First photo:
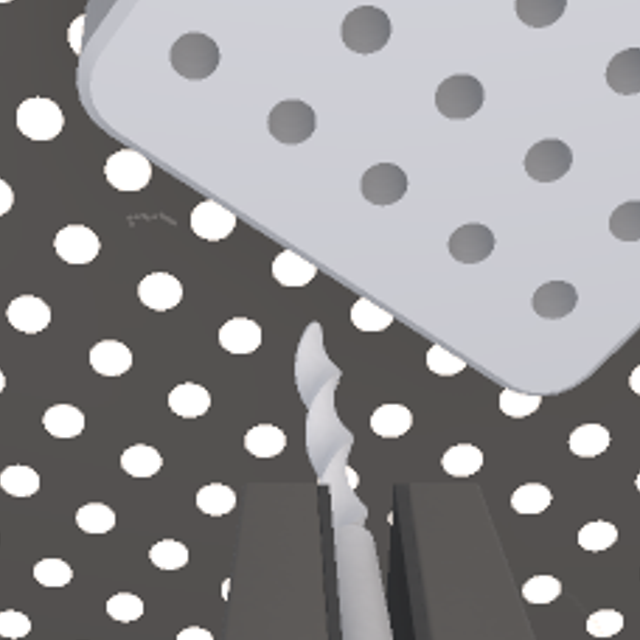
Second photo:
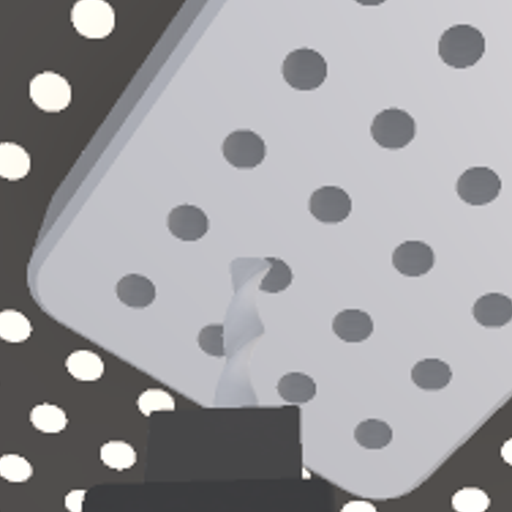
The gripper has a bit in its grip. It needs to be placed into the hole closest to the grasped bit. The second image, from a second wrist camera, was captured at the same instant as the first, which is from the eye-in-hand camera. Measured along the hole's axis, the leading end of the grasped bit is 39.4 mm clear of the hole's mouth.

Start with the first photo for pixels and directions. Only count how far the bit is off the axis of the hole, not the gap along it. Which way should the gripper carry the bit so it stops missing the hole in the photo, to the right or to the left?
It should carry it to the left.

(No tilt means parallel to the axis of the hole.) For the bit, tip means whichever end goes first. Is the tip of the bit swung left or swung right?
It's swung left.

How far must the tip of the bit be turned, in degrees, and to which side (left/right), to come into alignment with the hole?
4 degrees, right

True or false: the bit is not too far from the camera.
False

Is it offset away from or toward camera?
Away

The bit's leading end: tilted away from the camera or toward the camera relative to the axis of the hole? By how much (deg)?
2° away
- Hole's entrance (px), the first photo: (291, 122)
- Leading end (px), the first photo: (312, 340)
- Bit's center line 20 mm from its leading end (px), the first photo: (333, 463)
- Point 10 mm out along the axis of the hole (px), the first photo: (294, 166)
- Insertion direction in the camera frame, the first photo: [0.00, -0.67, 0.74]
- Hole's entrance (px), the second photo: (304, 69)
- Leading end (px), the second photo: (251, 264)
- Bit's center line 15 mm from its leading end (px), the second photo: (240, 358)
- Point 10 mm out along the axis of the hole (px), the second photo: (297, 112)
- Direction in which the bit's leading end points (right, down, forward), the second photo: [0.10, -0.74, 0.67]
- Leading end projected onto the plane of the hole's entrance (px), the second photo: (285, 77)
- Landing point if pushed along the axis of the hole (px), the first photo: (300, 141)
